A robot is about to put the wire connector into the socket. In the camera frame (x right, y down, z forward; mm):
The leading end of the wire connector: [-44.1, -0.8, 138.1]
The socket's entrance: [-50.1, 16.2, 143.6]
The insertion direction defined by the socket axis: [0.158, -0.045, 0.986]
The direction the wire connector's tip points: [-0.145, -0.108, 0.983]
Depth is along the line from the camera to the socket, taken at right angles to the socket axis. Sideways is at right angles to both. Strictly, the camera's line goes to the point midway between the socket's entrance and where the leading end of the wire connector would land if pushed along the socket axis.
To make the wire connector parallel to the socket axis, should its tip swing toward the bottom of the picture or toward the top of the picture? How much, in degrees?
7° down

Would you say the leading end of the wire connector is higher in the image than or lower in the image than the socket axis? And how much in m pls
0.016 m higher

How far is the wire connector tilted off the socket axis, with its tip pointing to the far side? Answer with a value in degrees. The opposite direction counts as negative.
16

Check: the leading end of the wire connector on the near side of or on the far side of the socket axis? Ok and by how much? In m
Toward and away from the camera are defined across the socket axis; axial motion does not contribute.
0.010 m to the near side
